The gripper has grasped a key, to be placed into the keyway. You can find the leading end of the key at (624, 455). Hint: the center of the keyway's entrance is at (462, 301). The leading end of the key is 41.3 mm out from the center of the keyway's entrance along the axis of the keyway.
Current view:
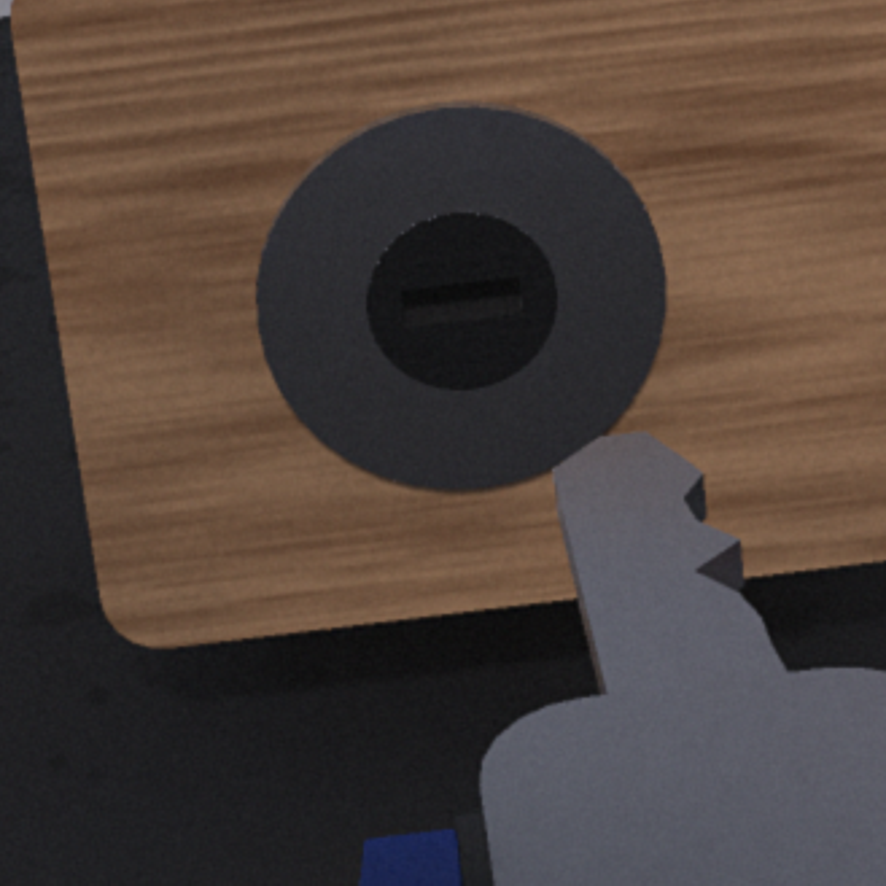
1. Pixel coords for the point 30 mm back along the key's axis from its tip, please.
(727, 788)
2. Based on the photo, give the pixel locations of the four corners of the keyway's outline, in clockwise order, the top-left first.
(400, 290), (519, 276), (523, 313), (404, 327)
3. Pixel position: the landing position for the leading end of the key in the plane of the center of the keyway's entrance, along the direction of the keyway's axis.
(541, 188)
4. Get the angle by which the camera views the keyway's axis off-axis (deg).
25°
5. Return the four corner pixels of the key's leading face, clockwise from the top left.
(599, 436), (644, 431), (648, 473), (603, 479)
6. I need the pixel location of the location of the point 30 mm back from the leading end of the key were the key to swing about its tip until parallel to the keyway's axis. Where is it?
(727, 788)
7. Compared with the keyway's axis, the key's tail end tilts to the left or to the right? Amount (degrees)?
0°
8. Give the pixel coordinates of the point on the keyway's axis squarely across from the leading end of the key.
(519, 600)
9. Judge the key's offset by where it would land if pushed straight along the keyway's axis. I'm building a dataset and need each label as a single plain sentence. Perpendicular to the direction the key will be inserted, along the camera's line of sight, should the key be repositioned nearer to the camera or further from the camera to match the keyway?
It should be repositioned further from the camera.
